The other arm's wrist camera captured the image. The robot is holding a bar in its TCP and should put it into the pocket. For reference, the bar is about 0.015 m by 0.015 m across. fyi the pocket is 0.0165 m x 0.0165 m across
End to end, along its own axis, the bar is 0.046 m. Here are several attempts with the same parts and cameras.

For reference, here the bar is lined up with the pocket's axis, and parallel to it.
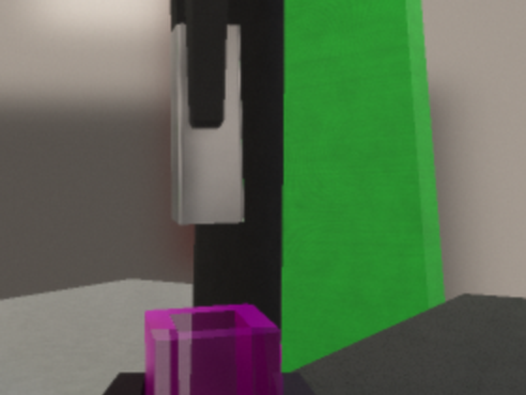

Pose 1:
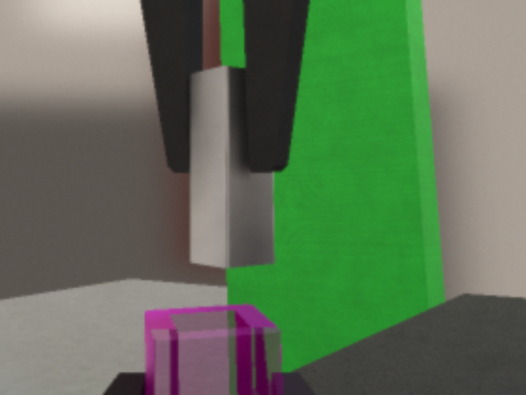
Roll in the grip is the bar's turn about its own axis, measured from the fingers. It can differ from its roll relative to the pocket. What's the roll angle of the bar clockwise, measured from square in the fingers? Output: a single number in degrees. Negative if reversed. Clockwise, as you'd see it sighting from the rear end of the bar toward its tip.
18.5
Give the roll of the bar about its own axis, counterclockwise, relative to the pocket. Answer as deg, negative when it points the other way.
25.9
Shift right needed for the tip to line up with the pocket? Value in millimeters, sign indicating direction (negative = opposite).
-5.8
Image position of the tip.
(232, 262)
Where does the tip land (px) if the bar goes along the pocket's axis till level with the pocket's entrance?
(233, 318)
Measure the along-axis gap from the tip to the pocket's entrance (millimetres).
12.9 mm

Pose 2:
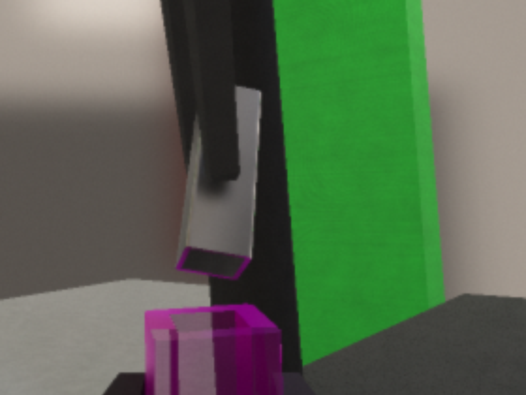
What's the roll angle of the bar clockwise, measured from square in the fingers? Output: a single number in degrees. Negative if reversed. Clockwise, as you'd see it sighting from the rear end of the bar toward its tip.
3.4
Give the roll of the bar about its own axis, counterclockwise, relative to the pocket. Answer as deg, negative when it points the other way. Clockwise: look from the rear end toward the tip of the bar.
0.0
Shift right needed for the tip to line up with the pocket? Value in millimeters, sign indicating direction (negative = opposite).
-1.1
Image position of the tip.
(212, 263)
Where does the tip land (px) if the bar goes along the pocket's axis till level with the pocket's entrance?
(213, 326)
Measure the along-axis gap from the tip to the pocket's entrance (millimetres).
13.8 mm
